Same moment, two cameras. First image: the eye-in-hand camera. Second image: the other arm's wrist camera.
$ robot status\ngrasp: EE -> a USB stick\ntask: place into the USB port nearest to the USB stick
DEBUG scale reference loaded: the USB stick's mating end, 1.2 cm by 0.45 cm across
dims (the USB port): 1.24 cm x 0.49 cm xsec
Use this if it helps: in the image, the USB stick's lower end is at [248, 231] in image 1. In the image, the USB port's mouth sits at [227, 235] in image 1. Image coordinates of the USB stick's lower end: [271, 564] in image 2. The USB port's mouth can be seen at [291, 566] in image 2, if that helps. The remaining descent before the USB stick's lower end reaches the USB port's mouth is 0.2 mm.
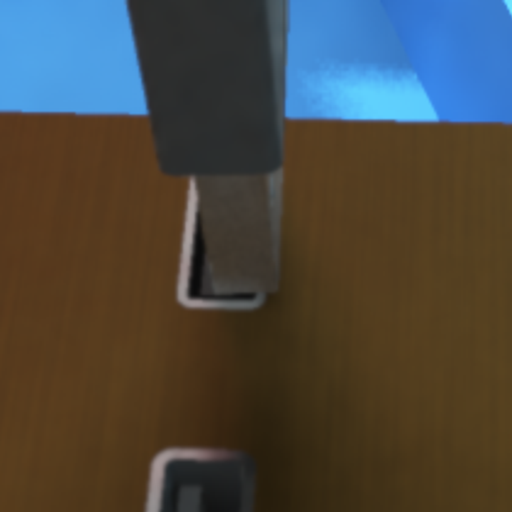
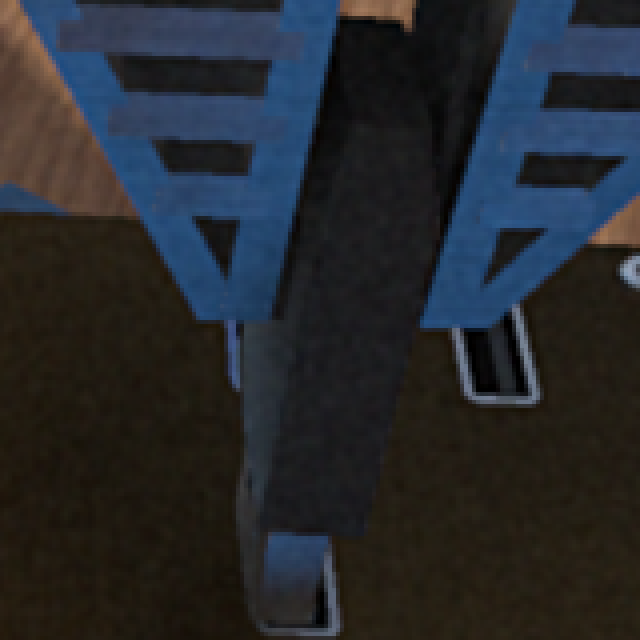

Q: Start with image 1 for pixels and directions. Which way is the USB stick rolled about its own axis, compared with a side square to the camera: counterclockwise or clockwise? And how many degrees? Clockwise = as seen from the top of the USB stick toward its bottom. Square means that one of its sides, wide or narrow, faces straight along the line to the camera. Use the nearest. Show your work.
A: Across its bottom, its midline runs from [217, 232] to [280, 231]
Square to the camera, that would run from [217, 235] to [280, 228]
So it's rolled about 8° clockwise
Answer: 8° clockwise
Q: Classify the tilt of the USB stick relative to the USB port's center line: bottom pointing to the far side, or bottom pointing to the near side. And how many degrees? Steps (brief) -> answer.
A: Bottom at [248, 231]
10 mm back along its center line: [231, 104]
If it were straight, that would be at [236, 105]
The difference has a component of 1.1 px to the far side
At about 10.93 px/mm, that's 1.1 / 10.93 = 0.1 mm
Its top leans asin(0.1 / 10) = 1° that way, so its bottom points to the near side
Answer: 1° to the near side
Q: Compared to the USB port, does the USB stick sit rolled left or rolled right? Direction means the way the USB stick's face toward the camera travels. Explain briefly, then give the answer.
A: Across its bottom, its midline runs from [217, 232] to [280, 231]
Matched to the USB port, that would run from [217, 231] to [280, 231]
So it's rolled about 2° right
Answer: Right
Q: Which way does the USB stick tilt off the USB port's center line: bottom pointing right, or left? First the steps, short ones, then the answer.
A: Bottom at [248, 231]
10 mm back along its center line: [231, 104]
If it were straight, that would be at [236, 105]
The difference has a component of 4.5 px left
At about 15.62 px/mm, that's 4.5 / 15.62 = 0.3 mm
Its top leans asin(0.3 / 10) = 2° that way, so its bottom points right
Answer: Right
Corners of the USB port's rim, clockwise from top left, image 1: [200, 171], [267, 173], [256, 302], [185, 300]
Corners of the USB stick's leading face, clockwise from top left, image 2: [234, 505], [293, 507], [310, 626], [248, 624]
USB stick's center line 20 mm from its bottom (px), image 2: [315, 361]
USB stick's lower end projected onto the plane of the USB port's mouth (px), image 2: [271, 566]
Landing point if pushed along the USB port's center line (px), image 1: [249, 234]
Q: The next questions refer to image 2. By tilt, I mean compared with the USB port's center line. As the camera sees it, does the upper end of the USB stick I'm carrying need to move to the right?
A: No
